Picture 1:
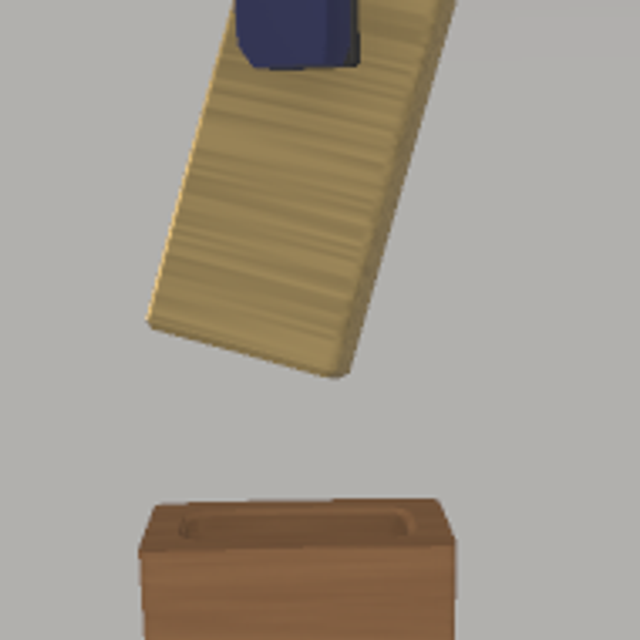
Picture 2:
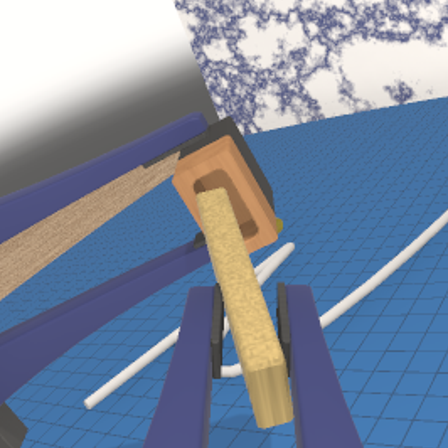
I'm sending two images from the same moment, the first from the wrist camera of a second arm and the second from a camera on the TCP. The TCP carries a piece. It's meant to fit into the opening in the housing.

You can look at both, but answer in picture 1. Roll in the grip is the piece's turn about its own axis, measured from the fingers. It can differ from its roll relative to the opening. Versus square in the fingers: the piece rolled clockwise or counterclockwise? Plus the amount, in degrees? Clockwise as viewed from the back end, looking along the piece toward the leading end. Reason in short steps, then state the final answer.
Across its leading end, its midline runs from (161, 330) to (332, 378)
Square in the fingers, that would run from (167, 330) to (328, 377)
So it's rolled about 7° counterclockwise
=> counterclockwise, 7 degrees

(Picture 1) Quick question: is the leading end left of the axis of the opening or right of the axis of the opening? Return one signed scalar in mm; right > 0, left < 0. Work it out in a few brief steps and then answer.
Leading end at (245, 353), opening at (297, 522)
Gap along the axis ≈ 14.1 mm
Pushed straight in, it lands at (250, 522)
Its miss has a component of 46.3 px left
Scale that way ≈ 12.23 px/mm
Offset = 46.3 / 12.23 = 3.8 mm
=> -3.8

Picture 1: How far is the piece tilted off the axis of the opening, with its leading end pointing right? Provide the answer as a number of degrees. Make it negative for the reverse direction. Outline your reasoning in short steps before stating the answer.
Leading end at (245, 353)
20 mm back along its center line: (312, 112)
If it were straight, that would be at (238, 102)
The difference has a component of 73.8 px right
At about 13.05 px/mm, that's 73.8 / 13.05 = 5.7 mm
Its back end leans asin(5.7 / 20) = 17° that way, so its leading end points left
=> -17

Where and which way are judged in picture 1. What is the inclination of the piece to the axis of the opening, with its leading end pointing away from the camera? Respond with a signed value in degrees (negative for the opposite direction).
-5

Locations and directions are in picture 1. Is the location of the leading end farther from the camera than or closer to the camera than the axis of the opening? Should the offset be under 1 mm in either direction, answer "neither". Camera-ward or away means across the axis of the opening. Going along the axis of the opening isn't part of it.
neither

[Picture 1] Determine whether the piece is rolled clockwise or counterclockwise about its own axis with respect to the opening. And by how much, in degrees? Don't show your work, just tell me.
clockwise, 18 degrees
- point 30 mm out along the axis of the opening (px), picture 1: (289, 152)
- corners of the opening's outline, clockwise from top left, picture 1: (188, 512), (405, 507), (413, 535), (181, 539)
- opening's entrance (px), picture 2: (225, 209)
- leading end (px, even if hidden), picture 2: (216, 220)
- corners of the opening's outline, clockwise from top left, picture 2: (189, 184), (222, 167), (261, 234), (229, 249)
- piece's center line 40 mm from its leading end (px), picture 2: (260, 362)
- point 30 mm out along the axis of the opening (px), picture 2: (222, 271)
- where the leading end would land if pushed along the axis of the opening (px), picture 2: (218, 195)

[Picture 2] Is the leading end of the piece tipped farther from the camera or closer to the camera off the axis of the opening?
closer

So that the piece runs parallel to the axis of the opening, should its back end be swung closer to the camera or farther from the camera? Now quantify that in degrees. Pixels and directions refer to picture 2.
closer, 11 degrees
